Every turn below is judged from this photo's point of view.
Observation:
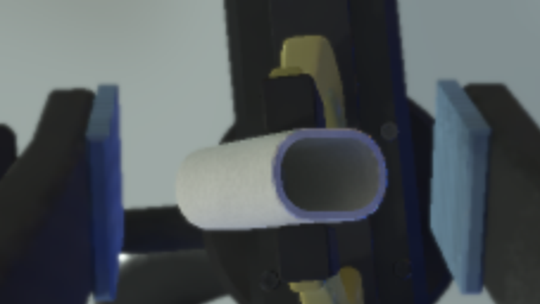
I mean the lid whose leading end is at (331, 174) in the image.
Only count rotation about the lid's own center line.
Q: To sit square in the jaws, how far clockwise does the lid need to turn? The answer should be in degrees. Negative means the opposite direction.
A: -2
